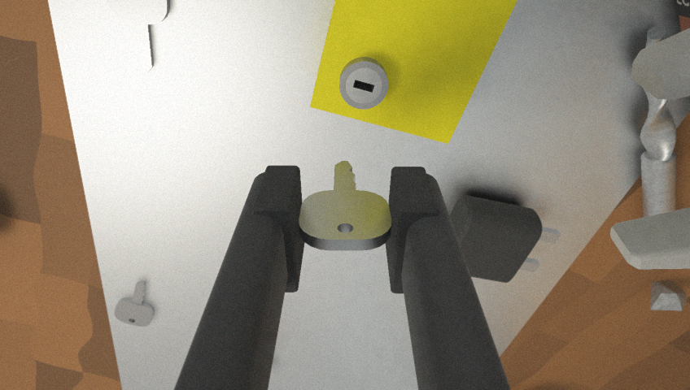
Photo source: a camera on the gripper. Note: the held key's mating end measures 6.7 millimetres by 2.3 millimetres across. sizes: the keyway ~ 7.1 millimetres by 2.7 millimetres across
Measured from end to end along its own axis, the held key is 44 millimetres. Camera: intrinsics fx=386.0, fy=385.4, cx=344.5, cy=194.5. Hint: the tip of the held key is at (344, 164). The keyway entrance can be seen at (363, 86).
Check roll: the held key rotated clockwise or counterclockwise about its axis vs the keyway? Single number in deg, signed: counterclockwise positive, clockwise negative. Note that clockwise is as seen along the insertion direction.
+15
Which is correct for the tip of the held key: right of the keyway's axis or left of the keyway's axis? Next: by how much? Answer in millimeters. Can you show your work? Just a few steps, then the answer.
Tip at (344, 164), keyway at (363, 86)
Gap along the axis ≈ 20.2 mm
Pushed straight in, it lands at (345, 137)
Its miss has a component of 19.9 px left
Scale that way ≈ 2.76 px/mm
Offset = 19.9 / 2.76 = 7.2 mm
So: 7.2 mm left
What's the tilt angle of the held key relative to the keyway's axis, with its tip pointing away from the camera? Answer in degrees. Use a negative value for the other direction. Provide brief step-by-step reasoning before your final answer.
If it were straight, the held key would be seen about 30° from end-on
It's seen about 26° from end-on
Its rear end leans 30 - 26 = 4° toward the camera, so its tip points away from the camera
So: +4
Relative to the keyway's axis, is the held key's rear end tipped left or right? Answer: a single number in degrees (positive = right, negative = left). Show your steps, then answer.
Tip at (344, 164)
30 mm back along its center line: (345, 213)
If it were straight, that would be at (344, 219)
The difference has a component of 1.5 px right
At about 3.72 px/mm, that's 1.5 / 3.72 = 0.4 mm
Its rear end leans asin(0.4 / 30) = 1° that way, so its tip points left
So: +1
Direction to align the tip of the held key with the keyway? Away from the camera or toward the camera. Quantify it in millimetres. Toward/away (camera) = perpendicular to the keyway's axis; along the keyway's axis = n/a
19.4 mm toward
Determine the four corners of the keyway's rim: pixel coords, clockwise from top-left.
(355, 79), (374, 85), (372, 92), (352, 87)
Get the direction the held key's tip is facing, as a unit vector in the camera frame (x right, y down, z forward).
[0.00, -0.51, 0.86]
